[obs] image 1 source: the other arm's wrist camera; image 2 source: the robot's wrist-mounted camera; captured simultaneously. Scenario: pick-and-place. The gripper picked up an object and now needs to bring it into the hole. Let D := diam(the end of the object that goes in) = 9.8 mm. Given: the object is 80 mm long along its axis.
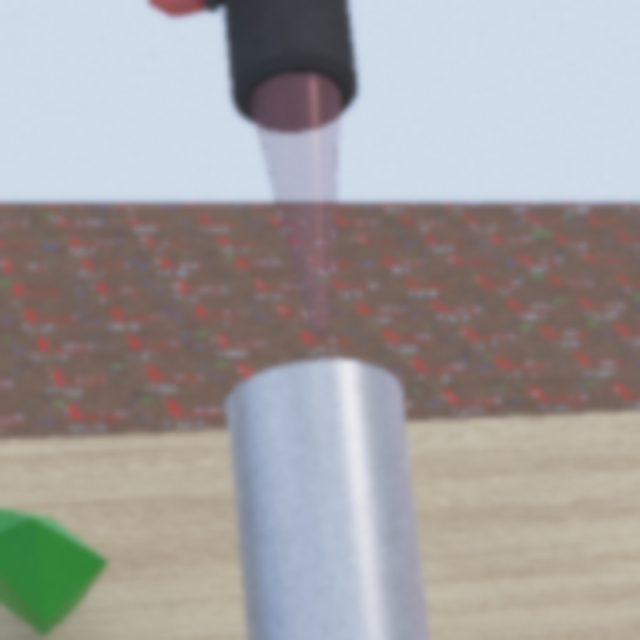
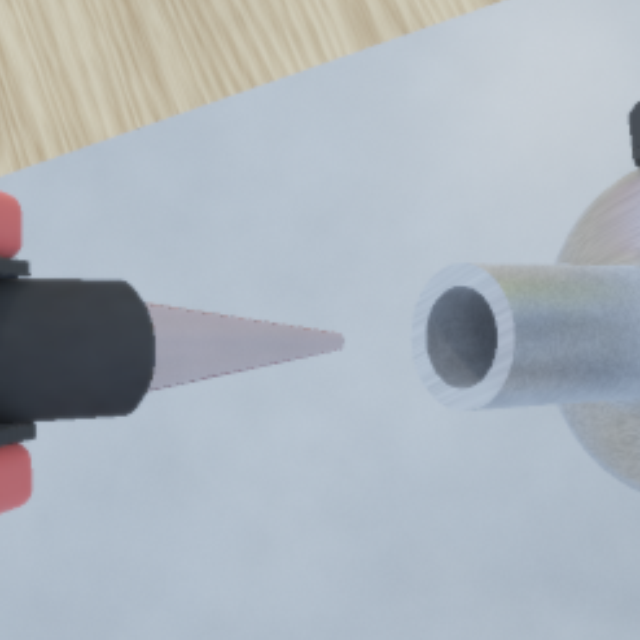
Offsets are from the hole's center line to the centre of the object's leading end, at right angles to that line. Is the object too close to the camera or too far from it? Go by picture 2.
Too far
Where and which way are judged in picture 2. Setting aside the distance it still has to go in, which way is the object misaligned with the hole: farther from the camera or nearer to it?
Farther
